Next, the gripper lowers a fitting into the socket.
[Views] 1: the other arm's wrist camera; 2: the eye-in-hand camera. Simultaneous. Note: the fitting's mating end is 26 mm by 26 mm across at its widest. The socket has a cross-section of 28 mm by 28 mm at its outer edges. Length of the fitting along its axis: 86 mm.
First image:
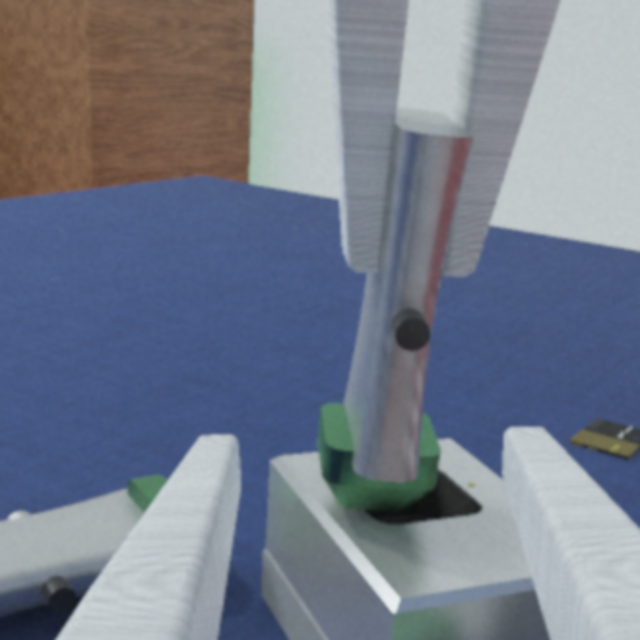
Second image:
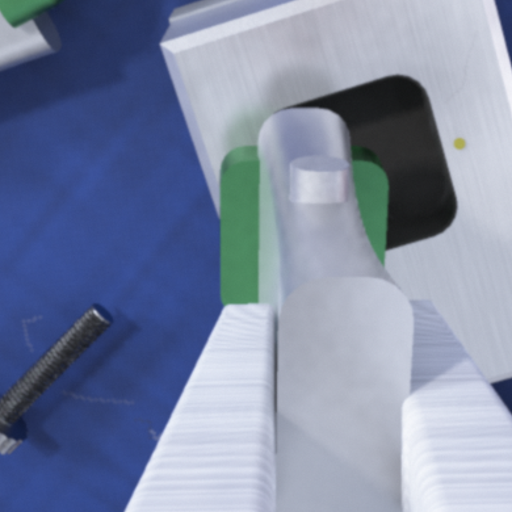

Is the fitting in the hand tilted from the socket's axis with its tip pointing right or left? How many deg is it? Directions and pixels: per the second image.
2° left
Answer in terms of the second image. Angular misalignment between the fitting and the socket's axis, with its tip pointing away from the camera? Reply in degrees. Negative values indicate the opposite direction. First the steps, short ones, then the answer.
If it were straight, the fitting would be seen about 16° from end-on
It's seen about 18° from end-on
Its back end leans 18 - 16 = 2° away from the camera, so its tip points towards the camera
Final answer: -2
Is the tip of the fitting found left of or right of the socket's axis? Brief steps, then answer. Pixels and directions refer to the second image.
Tip at [297, 207], socket at [359, 173]
Gap along the axis ≈ 2.3 mm
Pushed straight in, it lands at [296, 203]
Its miss has a component of 66.3 px left
Scale that way ≈ 5.9 px/mm
Offset = 66.3 / 5.9 = 11.2 mm
Final answer: left
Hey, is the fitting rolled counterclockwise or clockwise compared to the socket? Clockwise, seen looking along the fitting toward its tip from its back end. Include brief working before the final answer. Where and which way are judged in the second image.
Across its tip, its midline runs from [249, 207] to [344, 207]
Matched to the socket, that would run from [251, 221] to [343, 193]
So it's rolled about 18° clockwise
Final answer: clockwise
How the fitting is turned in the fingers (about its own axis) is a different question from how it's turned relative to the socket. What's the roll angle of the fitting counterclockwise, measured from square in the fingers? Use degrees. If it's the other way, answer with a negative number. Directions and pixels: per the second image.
-2
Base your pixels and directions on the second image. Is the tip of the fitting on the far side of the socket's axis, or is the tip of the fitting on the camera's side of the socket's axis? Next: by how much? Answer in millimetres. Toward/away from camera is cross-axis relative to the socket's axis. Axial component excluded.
3.7 mm to the far side
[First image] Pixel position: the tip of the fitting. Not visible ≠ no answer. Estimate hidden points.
[369, 493]
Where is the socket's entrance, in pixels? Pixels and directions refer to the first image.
[409, 493]
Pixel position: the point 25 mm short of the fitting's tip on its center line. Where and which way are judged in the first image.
[384, 396]
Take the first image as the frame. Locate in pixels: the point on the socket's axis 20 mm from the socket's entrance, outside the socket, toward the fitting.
[417, 417]
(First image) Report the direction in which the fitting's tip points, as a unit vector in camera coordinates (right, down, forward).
[-0.11, 0.91, 0.41]
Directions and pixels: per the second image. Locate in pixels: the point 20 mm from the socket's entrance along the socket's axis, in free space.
[367, 205]
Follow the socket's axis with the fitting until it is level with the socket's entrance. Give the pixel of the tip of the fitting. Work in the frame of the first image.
[369, 502]
